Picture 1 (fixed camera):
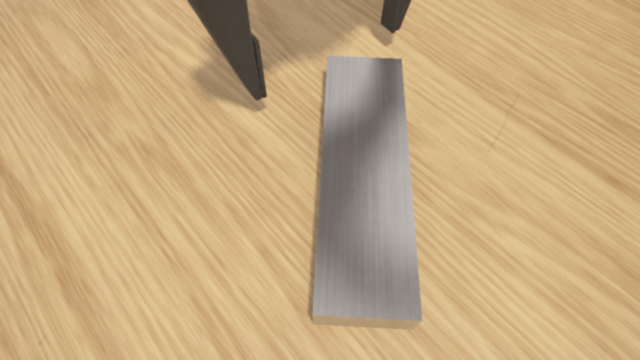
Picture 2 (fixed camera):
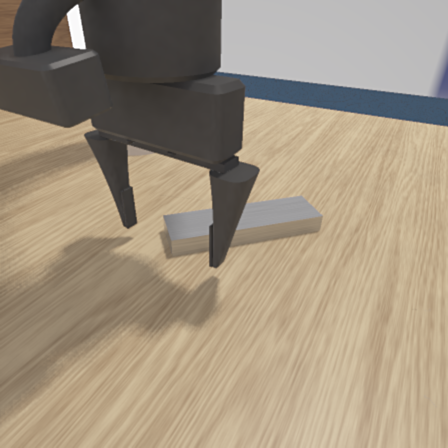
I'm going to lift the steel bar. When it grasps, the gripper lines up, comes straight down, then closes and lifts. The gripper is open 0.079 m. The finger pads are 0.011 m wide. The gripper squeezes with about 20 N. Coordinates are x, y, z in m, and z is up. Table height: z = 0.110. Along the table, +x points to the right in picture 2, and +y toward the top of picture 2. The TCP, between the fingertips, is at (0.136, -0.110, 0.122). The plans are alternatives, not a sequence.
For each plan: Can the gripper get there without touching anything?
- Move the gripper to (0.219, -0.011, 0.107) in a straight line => No.
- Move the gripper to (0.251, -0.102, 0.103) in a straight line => No.
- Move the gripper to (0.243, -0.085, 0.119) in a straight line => No.
